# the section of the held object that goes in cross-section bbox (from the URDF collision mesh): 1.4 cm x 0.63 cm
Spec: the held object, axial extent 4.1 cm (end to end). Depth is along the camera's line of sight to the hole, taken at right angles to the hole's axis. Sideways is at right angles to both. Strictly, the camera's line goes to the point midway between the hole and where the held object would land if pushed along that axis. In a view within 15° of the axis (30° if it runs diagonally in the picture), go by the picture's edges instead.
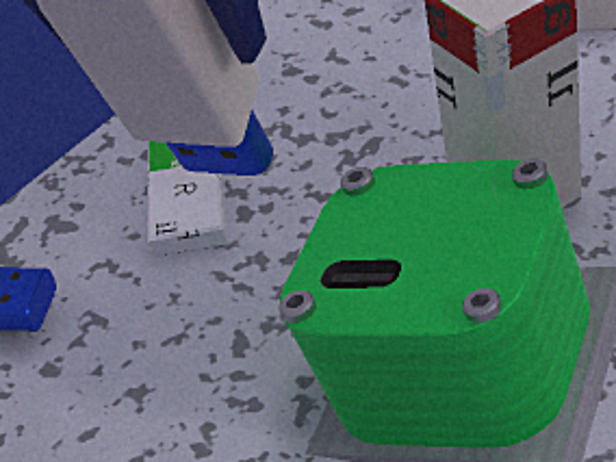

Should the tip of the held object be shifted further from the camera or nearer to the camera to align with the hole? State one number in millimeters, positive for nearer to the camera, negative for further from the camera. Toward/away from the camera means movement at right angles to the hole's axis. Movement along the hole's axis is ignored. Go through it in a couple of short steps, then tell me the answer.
Leading end at (226, 155), hole at (360, 273)
Gap along the axis ≈ 33.0 mm
Pushed straight in, it lands at (314, 320)
Its miss has a component of 21.8 px nearer to the camera
Scale that way ≈ 3.77 px/mm
Offset = 21.8 / 3.77 = 5.8 mm
=> -5.8
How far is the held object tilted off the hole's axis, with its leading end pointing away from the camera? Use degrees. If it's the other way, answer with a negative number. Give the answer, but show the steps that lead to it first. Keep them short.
If it were straight, the held object would be seen about 60° from end-on
It's seen about 40° from end-on
Its back end leans 60 - 40 = 20° nearer to the camera, so its leading end points further from the camera
=> 20
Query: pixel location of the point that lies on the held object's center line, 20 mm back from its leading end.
(169, 63)
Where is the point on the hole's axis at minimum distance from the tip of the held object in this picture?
(281, 106)
